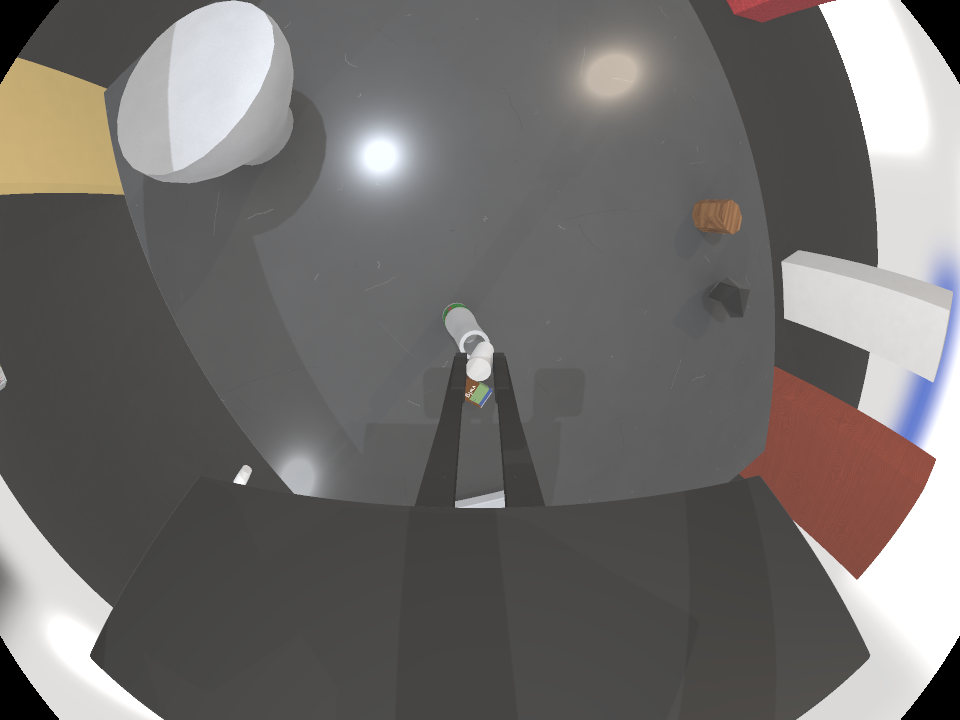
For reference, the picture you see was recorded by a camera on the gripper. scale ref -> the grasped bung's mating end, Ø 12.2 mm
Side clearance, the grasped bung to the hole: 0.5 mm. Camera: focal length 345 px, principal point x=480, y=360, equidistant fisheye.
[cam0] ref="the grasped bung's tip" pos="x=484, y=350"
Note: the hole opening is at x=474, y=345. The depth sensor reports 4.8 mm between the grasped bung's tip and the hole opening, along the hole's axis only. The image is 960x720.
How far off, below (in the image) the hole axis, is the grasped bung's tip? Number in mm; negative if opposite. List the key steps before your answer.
Tip at x=484, y=350, hole at x=474, y=345
Gap along the axis ≈ 4.8 mm
Pushed straight in, it lands at x=483, y=347
Its miss has a component of 2.6 px toward the bottom of the picture
Scale that way ≈ 1.65 px/mm
Offset = 2.6 / 1.65 = 1.6 mm
Answer: 1.6

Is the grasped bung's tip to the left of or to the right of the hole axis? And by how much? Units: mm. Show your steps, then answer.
Tip at x=484, y=350, hole at x=474, y=345
Gap along the axis ≈ 4.8 mm
Pushed straight in, it lands at x=483, y=347
Its miss has a component of 8.4 px right
Scale that way ≈ 1.7 px/mm
Offset = 8.4 / 1.7 = 4.9 mm
Answer: right, 4.9 mm

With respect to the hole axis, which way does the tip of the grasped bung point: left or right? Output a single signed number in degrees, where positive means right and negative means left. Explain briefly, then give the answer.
Tip at x=484, y=350
20 mm back along its center line: x=479, y=364
If it were straight, that would be at x=493, y=362
The difference has a component of 12.9 px left
At about 1.9 px/mm, that's 12.9 / 1.9 = 6.8 mm
Its rear end leans asin(6.8 / 20) = 20° that way, so its tip points right
Answer: 20

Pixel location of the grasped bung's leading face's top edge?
x=484, y=341

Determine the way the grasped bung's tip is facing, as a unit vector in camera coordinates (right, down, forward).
[0.14, -0.41, 0.90]

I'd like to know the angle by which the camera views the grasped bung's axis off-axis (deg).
24°

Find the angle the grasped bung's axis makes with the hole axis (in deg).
20°
